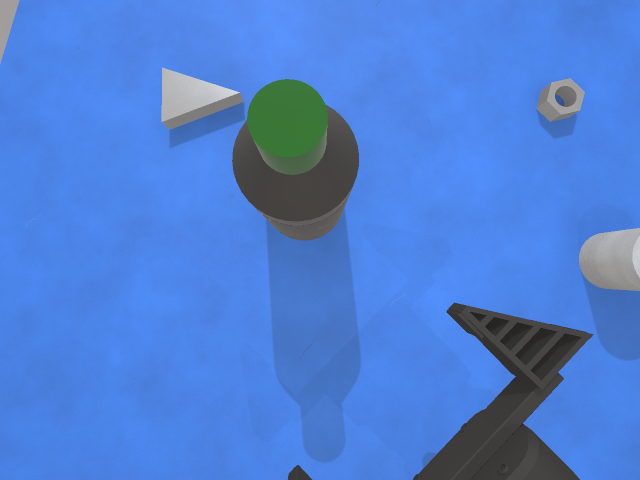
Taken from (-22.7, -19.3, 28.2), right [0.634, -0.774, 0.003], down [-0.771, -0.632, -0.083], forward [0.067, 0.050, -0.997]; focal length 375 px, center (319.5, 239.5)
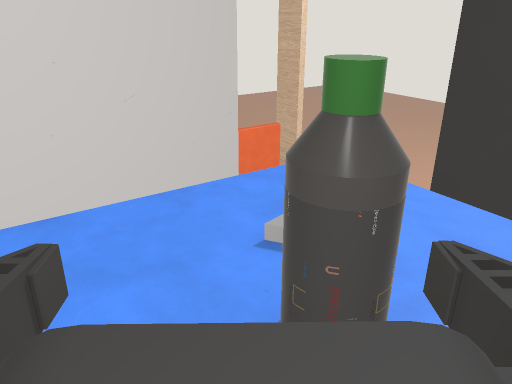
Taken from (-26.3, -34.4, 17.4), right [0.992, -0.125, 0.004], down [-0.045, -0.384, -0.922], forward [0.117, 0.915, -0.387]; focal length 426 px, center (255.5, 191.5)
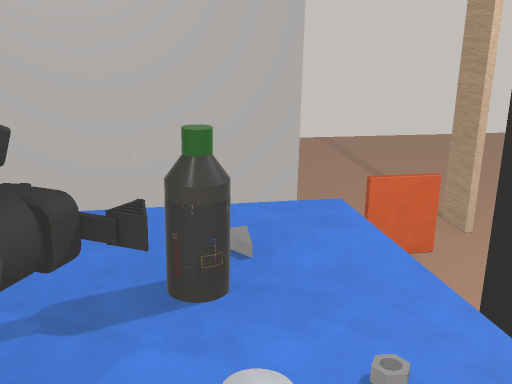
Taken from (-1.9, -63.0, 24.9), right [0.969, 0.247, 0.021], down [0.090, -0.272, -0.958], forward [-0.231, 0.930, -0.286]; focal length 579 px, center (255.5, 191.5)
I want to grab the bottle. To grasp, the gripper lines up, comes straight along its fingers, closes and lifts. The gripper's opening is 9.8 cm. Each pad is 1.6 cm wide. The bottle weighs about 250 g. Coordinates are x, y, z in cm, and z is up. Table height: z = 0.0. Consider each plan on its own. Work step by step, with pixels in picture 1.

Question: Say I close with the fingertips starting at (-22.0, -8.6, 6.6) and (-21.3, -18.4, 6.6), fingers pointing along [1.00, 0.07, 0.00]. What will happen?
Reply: Open fingertips: (186, 146) and (322, 241)
Their height above the table: 6.6 cm
Way in: clear.
The fingers overlap it by 0.8 cm from their tips.
They meet a corner or a slope.
That's too steep for friction to hold.
Answer: It slips out as the fingers close.

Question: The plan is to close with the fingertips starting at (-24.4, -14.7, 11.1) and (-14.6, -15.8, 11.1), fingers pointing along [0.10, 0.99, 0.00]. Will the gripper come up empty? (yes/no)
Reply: Open fingertips: (219, 236) and (369, 91)
Their height above the table: 11.1 cm
Way in: clear.
The fingers overlap it by 2.8 cm from their tips.
Width at the pads: 5.8 cm
Once gripped, the pads press on it about 5° from head-on.
Weight: about 250 g
Center of mass: (300, 181)
The pads can hold that.
Answer: no
